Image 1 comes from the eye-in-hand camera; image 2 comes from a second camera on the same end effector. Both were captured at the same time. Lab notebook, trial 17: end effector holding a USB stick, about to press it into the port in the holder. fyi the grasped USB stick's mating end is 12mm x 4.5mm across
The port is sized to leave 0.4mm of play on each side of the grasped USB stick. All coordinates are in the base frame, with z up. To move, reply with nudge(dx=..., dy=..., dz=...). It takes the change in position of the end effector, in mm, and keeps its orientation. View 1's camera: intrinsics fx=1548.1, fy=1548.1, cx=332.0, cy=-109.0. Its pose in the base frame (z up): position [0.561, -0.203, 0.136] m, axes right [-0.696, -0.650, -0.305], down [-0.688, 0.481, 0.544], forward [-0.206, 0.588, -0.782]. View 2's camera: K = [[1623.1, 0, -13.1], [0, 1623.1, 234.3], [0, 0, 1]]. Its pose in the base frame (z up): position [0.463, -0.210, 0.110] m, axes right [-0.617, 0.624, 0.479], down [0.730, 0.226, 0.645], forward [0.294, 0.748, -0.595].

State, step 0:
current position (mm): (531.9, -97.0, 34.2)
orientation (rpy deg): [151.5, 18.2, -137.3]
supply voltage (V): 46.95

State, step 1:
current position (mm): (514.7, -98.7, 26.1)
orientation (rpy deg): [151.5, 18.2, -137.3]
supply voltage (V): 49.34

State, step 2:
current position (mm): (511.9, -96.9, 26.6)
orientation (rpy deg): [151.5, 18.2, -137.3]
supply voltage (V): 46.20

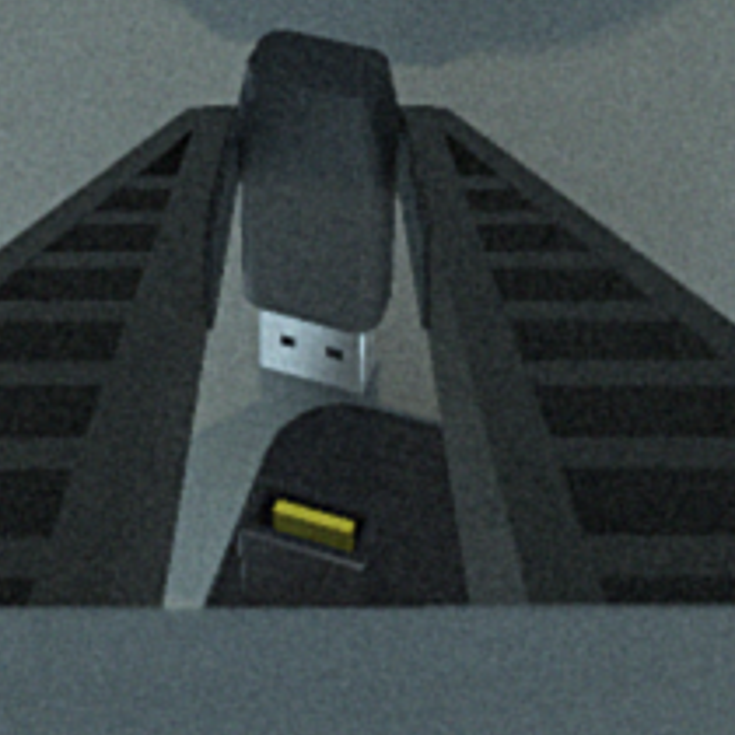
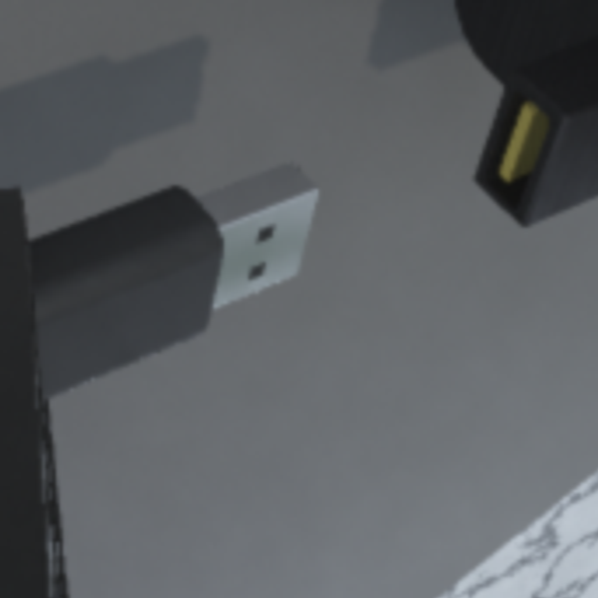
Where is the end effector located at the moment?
(511.9, -96.9, 26.6)
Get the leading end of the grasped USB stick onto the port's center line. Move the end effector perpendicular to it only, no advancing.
nudge(dx=-0.1, dy=-0.1, dz=2.5)
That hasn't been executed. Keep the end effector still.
nudge(dx=0.0, dy=0.0, dz=0.0)
